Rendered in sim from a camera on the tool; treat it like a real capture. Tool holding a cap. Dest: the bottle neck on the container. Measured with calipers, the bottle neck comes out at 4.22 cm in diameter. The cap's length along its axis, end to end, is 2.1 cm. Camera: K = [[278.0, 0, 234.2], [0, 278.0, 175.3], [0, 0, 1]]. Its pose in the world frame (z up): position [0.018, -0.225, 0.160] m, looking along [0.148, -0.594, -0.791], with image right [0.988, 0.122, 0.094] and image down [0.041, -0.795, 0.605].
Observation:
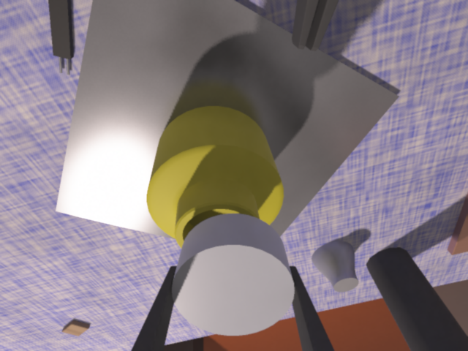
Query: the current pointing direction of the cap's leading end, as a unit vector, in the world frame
[0.12, -0.22, -0.97]
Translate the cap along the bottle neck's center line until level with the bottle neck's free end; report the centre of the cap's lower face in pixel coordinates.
(230, 235)
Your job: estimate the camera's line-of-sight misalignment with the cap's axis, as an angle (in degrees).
41
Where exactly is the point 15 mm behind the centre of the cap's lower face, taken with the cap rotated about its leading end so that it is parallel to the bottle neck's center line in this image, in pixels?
(236, 288)
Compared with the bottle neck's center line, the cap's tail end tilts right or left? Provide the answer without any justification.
Left
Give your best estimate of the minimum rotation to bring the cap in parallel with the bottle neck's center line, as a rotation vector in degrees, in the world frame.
[12, 7, 0]
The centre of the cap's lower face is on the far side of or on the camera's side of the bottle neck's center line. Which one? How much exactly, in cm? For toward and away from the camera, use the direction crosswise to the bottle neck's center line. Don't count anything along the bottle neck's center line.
0.14 cm to the far side
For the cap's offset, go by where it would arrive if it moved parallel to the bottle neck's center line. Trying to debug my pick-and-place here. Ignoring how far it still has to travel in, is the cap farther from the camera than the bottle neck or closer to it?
Farther
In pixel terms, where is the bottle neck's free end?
(218, 234)
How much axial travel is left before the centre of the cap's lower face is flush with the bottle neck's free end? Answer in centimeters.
1.28 cm
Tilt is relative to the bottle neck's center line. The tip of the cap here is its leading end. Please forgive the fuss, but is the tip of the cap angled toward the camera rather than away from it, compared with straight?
No
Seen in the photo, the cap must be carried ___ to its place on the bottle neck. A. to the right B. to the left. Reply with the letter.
B
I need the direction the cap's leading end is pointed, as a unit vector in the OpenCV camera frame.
[0.00, -0.41, 0.91]
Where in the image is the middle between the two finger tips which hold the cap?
(233, 273)
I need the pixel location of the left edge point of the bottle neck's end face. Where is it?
(176, 238)
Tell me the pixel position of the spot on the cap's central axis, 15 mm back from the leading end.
(233, 282)
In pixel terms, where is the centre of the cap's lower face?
(233, 257)
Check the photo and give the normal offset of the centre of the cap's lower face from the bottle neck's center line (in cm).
0.60
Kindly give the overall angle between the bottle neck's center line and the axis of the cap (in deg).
14
